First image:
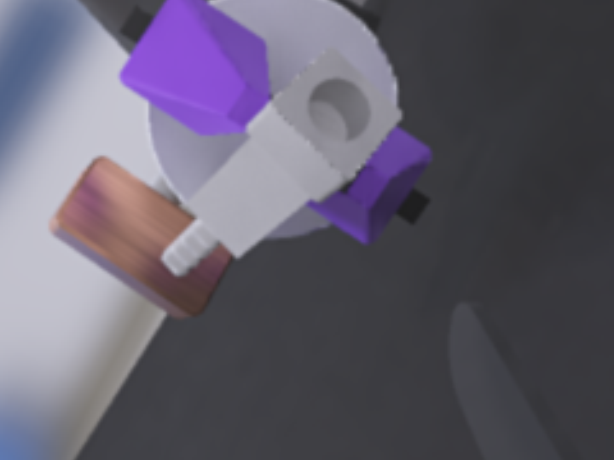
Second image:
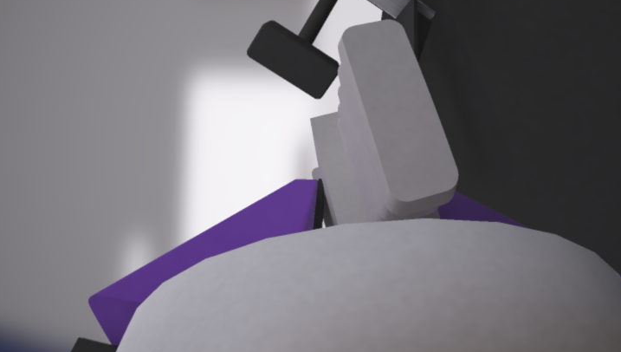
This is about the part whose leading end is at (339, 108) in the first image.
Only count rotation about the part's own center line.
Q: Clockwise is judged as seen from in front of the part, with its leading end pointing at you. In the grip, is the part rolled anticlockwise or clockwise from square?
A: clockwise

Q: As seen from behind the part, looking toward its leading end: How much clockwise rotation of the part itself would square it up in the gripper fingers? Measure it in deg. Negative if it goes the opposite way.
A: +15.8

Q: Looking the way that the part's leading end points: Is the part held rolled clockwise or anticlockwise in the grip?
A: anticlockwise

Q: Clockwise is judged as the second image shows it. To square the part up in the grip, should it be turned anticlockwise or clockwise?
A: clockwise
